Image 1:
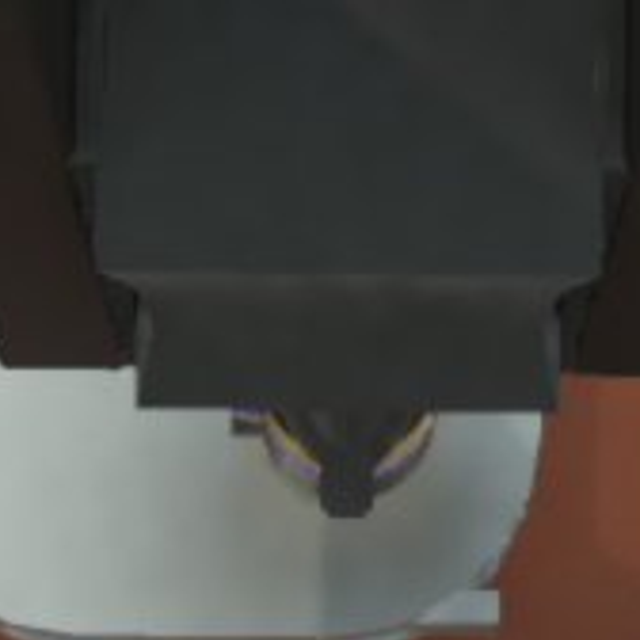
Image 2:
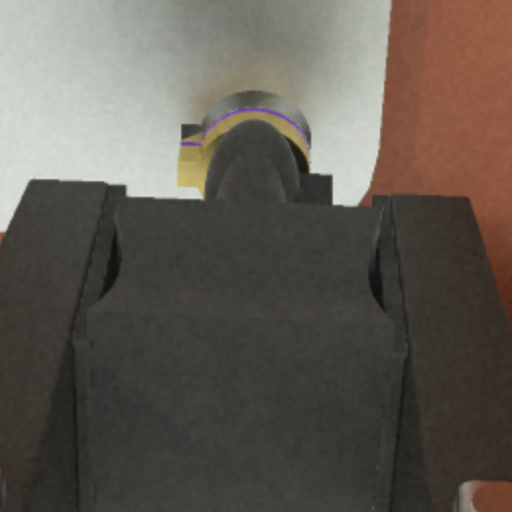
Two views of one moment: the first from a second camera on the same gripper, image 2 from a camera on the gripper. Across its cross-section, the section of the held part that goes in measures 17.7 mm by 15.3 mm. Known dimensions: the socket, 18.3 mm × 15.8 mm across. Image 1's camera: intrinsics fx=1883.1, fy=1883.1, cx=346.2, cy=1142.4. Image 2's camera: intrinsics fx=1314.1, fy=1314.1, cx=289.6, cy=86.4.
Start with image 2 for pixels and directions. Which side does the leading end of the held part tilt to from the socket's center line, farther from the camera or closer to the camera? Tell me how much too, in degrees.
0°
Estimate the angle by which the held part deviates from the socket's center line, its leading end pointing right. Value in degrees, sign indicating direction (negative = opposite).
0
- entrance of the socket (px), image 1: [347, 412]
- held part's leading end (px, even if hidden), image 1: [348, 410]
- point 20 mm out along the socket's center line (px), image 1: [348, 316]
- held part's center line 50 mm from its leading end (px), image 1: [350, 110]
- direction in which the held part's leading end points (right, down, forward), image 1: [0.00, -0.01, 1.00]
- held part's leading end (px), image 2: [255, 142]
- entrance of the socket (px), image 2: [255, 141]
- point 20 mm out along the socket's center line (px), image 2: [250, 216]
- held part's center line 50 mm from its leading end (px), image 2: [241, 369]
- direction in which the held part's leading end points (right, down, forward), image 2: [0.01, -0.44, 0.90]
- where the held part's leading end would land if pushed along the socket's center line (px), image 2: [255, 141]
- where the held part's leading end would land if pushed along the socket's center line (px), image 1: [348, 412]
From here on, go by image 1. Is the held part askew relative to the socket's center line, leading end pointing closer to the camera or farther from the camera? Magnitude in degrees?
0°
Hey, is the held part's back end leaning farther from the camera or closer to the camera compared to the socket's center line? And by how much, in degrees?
0°
